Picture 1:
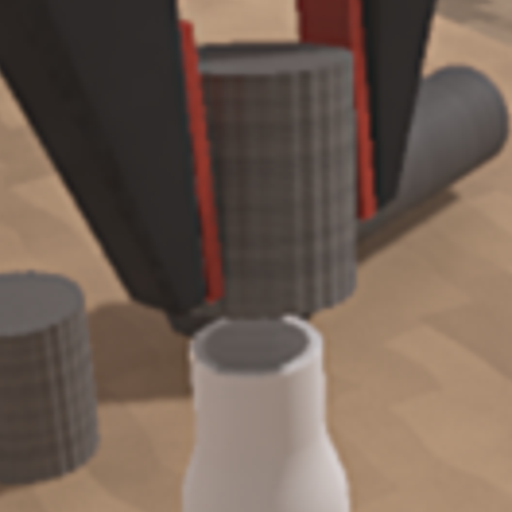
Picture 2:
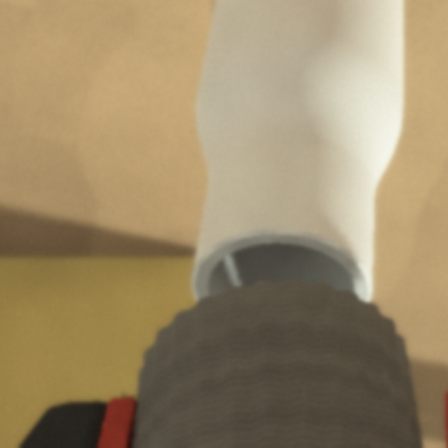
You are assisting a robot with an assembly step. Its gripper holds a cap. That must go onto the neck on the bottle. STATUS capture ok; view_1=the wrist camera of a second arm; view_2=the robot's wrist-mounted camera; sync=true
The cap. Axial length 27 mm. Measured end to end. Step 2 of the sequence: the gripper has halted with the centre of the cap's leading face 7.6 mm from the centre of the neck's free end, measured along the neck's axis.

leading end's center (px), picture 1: (260, 289)
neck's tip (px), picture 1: (255, 342)
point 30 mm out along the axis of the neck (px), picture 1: (242, 107)
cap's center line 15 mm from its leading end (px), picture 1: (256, 164)
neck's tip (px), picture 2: (281, 290)
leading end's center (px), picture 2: (275, 375)
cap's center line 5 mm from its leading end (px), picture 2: (278, 425)
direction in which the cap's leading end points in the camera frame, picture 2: [-0.13, -0.53, 0.84]
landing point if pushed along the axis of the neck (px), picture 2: (283, 300)
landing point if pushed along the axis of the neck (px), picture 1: (264, 346)
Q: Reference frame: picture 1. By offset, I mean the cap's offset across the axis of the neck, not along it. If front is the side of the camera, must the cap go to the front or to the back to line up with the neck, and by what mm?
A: To the back, 0.9 mm.
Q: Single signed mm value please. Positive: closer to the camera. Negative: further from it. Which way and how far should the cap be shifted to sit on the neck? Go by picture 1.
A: -0.9
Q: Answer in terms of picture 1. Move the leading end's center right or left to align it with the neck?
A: left
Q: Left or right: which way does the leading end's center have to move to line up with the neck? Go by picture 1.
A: left
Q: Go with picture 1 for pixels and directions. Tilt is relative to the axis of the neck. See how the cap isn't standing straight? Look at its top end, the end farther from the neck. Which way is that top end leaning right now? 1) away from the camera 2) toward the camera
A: 1
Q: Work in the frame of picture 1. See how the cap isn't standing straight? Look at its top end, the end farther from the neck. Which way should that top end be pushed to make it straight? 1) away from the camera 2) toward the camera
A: 2
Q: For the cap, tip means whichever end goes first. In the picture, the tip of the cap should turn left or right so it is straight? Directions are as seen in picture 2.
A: right
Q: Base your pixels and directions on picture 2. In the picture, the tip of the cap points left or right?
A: left
